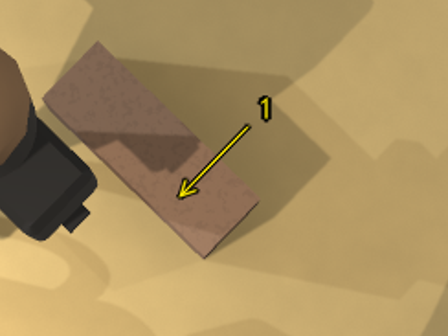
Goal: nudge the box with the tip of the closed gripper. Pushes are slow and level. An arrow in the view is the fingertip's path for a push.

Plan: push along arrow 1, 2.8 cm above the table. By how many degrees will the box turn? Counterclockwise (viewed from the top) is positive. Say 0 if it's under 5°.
-25
